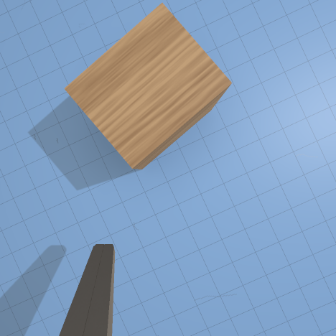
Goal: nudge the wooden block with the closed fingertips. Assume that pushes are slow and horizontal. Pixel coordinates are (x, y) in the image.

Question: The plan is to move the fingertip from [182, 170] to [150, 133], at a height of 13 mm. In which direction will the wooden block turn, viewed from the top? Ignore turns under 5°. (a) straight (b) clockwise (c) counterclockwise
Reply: b
